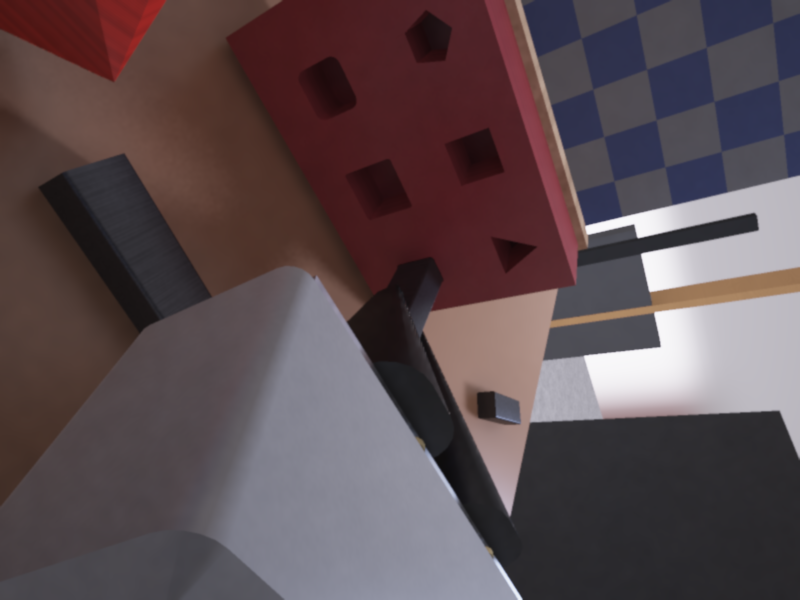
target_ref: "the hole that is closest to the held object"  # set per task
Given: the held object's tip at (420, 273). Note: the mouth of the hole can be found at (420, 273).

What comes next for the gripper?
It's lined up and straight, so slide it straight in.
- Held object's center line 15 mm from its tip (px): (408, 299)
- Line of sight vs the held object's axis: 38.7 degrees
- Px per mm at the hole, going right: 2.8
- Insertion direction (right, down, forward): [0.30, -0.61, 0.74]
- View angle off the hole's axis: 38.7 degrees
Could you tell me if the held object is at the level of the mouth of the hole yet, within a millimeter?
Yes
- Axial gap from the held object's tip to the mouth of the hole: 0.2 mm
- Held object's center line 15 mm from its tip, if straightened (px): (408, 299)
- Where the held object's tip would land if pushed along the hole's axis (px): (420, 272)
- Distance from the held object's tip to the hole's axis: 0.3 mm
